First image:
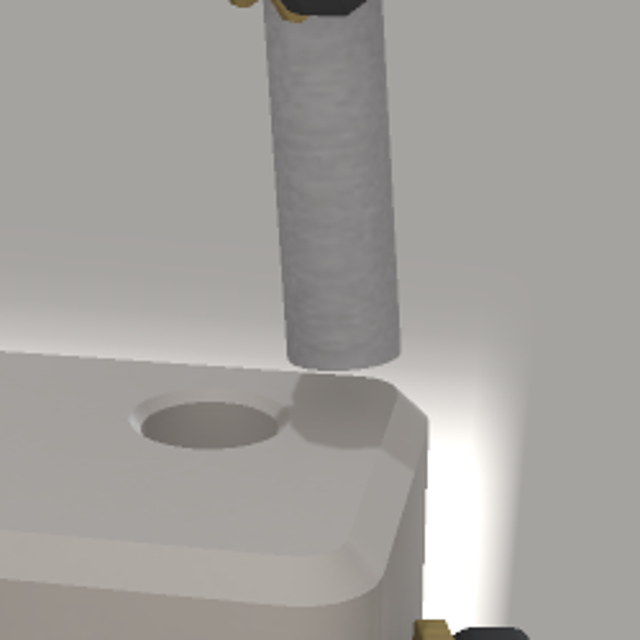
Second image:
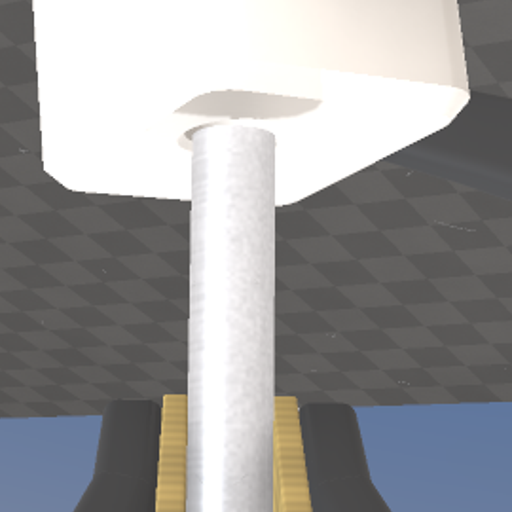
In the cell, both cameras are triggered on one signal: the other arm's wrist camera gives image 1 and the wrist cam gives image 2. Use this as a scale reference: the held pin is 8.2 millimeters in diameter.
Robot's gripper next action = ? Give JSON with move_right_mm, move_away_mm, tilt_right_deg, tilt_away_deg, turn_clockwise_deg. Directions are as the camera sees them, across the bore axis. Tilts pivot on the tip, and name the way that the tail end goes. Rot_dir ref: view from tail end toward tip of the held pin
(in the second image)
{"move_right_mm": -0.2, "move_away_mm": 10.4, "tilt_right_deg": 6, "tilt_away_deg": -2, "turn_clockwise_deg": 0}
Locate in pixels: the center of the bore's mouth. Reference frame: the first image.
(209, 417)
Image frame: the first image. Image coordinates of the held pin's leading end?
(344, 354)
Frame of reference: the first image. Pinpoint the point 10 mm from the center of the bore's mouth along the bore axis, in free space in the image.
(208, 285)
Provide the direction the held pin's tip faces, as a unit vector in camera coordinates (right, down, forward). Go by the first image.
[0.09, 0.95, 0.29]
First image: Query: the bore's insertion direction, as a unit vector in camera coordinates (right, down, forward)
[0.03, 0.93, 0.37]
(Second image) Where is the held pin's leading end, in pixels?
(233, 137)
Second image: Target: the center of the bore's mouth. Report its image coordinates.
(231, 137)
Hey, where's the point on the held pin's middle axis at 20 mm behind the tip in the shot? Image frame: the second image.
(231, 337)
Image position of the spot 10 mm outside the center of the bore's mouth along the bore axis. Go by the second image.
(240, 228)
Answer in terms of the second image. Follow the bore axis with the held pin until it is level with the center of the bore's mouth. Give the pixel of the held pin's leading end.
(230, 104)
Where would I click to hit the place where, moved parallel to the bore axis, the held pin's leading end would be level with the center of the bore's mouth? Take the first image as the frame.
(343, 398)
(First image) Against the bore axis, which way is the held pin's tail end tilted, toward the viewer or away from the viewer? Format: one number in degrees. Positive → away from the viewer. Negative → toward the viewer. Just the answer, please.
5
